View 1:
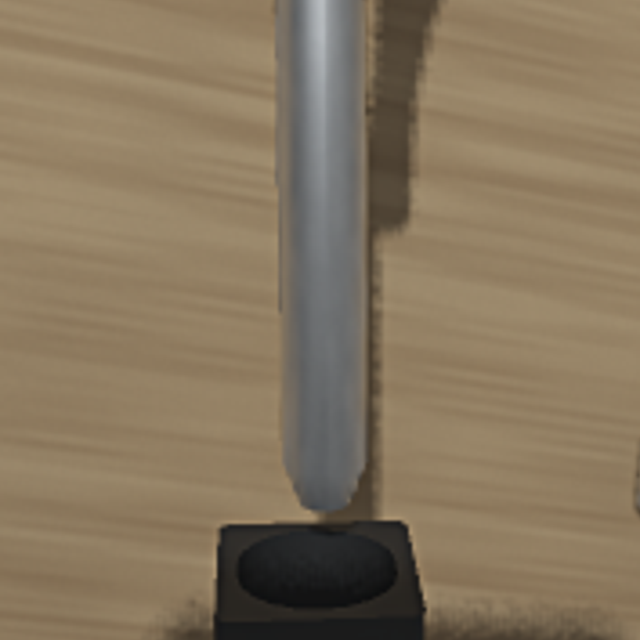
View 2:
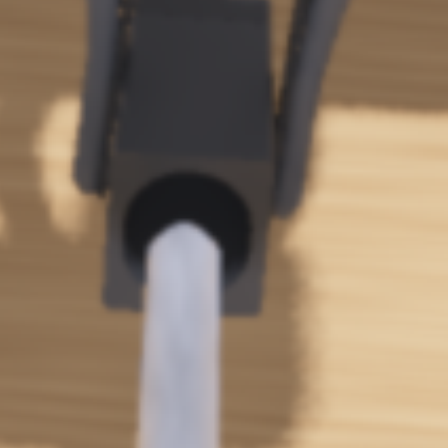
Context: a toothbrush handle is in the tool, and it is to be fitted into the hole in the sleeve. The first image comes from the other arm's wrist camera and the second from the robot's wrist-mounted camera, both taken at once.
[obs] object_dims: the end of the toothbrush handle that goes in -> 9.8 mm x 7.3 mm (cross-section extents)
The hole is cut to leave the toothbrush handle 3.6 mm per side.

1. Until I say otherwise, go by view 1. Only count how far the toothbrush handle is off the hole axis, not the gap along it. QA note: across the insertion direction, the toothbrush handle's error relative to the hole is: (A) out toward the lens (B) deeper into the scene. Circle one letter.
A
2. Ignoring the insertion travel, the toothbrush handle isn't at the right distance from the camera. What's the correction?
Move it farther from the camera.
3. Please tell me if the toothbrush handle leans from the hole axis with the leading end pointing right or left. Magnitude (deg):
Right, 1.4°
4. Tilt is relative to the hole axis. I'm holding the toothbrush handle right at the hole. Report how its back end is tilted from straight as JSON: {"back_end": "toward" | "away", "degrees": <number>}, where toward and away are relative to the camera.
{"back_end": "away", "degrees": 1.7}
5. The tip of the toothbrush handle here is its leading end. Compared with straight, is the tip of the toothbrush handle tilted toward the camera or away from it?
The tip is tilted 1.7° toward the camera.
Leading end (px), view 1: [324, 499]
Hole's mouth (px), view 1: [317, 567]
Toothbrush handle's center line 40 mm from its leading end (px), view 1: [320, 46]
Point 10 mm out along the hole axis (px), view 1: [319, 465]
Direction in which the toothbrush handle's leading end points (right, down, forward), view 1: [-0.02, 0.98, 0.22]
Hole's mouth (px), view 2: [187, 237]
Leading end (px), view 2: [183, 247]
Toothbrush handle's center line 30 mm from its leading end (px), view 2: [178, 427]
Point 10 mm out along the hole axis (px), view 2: [183, 286]
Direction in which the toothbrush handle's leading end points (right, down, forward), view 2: [-0.10, -0.45, 0.89]
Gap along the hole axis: 8.3 mm
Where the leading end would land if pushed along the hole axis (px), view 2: [186, 207]
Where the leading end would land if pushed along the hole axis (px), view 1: [322, 585]
